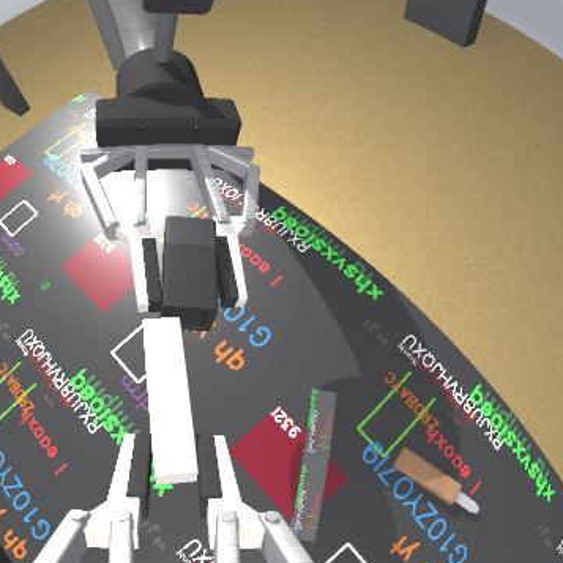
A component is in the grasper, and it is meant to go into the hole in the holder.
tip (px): [161, 328]
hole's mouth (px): [187, 319]
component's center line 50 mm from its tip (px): [171, 423]
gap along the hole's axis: 6.7 mm
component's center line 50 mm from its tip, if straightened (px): [158, 428]
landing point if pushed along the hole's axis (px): [162, 316]
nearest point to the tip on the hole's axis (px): [187, 331]
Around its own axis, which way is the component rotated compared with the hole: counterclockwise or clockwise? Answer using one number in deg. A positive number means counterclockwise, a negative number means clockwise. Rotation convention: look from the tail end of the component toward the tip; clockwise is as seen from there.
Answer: 5
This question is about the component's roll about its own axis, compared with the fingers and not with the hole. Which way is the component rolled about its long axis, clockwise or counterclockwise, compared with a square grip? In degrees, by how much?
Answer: counterclockwise, 1°
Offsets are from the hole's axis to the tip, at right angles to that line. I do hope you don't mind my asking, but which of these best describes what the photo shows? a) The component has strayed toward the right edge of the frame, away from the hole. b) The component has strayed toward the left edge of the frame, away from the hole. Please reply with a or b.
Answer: b
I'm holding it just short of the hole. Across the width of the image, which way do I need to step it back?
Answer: To the right.
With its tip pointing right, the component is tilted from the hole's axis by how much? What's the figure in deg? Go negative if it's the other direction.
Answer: -7
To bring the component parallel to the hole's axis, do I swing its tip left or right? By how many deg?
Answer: right, 7°
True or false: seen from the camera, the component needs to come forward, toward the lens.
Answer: False
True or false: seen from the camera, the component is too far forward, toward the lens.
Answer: True
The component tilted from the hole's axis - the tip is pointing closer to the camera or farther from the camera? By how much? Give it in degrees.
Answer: farther, 10°
